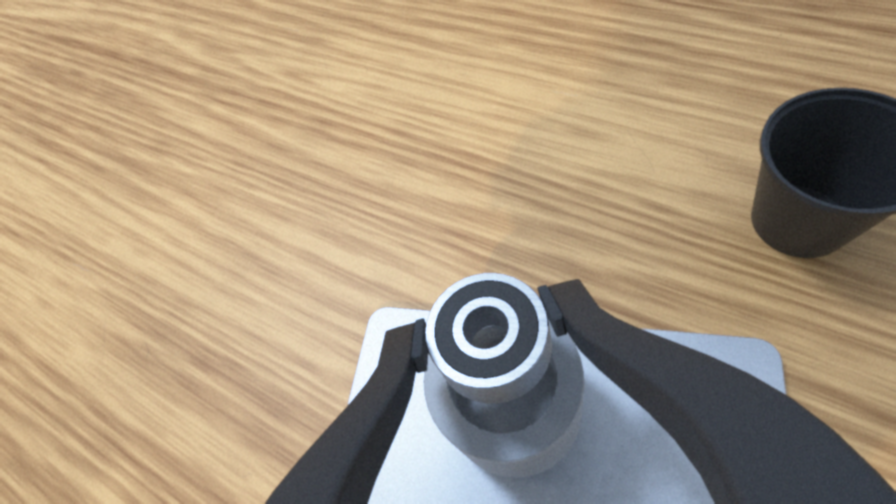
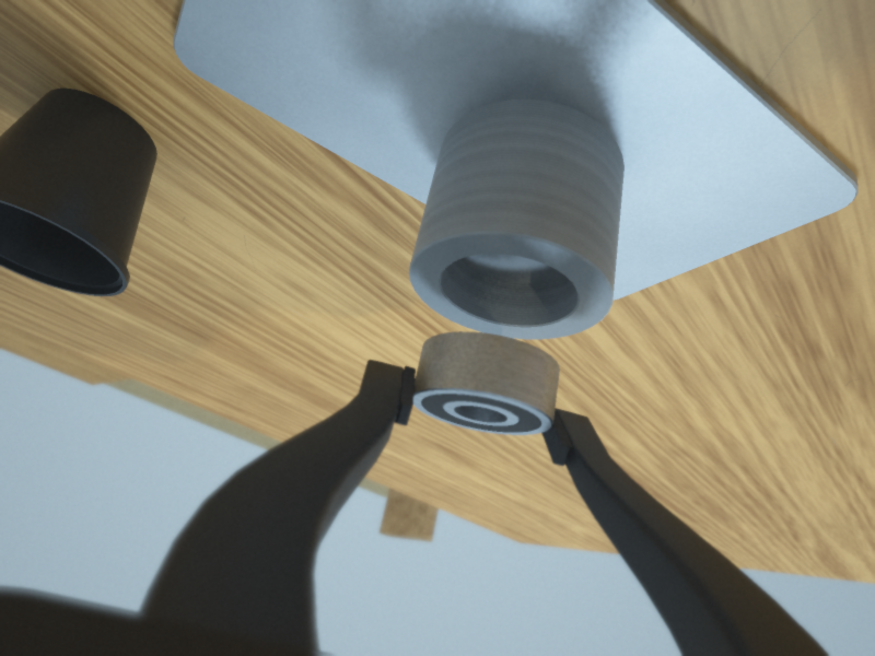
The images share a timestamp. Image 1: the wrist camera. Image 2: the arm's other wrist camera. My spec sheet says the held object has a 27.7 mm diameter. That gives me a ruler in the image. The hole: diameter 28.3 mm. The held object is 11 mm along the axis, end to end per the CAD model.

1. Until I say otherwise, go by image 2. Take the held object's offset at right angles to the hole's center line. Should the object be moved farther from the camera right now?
No
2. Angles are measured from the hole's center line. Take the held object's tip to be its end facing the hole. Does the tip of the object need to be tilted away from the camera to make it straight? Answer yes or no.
yes
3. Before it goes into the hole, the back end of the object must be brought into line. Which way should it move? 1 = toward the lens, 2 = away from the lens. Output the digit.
1
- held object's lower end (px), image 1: [493, 345]
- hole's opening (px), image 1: [501, 376]
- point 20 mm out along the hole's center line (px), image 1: [491, 351]
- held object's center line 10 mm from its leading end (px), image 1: [486, 329]
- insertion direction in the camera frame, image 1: [0.20, 0.48, 0.85]
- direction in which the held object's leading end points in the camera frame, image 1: [0.22, 0.52, 0.83]
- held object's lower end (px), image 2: [489, 360]
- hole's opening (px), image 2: [507, 294]
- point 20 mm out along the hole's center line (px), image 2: [491, 383]
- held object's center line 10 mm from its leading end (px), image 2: [481, 408]
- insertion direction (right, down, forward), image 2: [0.20, -0.88, 0.43]
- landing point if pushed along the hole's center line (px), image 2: [500, 300]
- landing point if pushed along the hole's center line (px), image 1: [499, 363]
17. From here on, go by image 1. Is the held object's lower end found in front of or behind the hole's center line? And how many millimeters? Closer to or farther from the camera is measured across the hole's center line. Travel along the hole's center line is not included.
3.3 mm behind
